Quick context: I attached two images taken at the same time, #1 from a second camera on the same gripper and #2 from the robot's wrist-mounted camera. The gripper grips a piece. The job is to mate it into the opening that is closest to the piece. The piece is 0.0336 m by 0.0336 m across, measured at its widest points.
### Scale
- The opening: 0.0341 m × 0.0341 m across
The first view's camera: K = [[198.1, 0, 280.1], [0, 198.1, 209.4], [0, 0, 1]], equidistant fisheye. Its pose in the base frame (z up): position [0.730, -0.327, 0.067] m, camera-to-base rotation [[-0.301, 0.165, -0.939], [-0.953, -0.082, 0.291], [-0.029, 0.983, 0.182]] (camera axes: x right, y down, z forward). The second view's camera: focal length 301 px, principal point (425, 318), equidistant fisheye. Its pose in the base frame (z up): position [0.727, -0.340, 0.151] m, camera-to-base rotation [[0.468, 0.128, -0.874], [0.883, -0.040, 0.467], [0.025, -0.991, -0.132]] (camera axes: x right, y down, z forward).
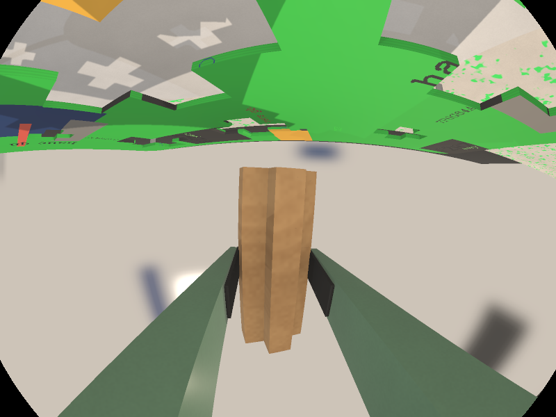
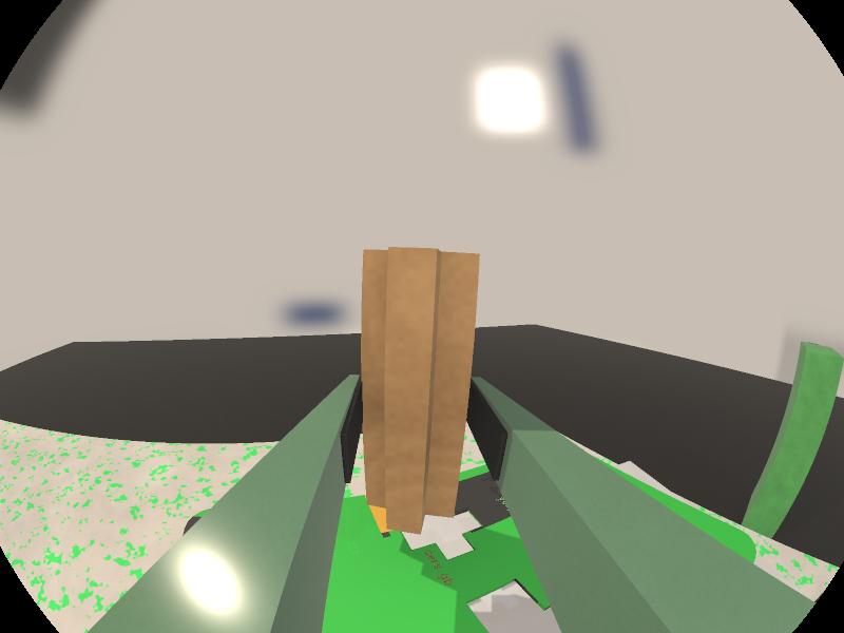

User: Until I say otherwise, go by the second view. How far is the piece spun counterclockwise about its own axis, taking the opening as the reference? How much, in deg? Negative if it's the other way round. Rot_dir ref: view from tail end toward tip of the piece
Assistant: -33
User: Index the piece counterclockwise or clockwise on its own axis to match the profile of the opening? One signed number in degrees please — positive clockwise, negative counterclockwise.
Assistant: -33
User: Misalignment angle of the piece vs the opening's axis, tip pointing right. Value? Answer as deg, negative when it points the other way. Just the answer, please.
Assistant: -1
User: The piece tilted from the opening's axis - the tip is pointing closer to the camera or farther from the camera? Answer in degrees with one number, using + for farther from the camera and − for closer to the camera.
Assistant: 1
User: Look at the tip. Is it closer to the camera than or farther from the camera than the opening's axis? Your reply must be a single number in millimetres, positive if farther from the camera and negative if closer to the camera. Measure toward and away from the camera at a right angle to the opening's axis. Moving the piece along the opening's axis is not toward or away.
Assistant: -3.6
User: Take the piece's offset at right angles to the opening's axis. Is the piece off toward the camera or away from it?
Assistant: toward
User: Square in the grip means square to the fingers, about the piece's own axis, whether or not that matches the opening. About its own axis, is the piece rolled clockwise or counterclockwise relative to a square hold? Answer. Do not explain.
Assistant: clockwise
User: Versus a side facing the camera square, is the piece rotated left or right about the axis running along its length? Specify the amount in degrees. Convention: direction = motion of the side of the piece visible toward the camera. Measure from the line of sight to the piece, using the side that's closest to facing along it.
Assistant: left, 9°
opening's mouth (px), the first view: (250, 129)
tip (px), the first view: (277, 169)
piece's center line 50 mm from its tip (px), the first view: (273, 270)
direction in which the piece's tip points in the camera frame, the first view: [0.05, -0.99, -0.15]
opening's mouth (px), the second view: (442, 527)
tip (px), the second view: (412, 502)
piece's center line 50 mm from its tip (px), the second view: (416, 389)
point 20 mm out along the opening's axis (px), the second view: (445, 495)
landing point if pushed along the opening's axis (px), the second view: (412, 532)
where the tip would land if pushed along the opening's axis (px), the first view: (279, 128)
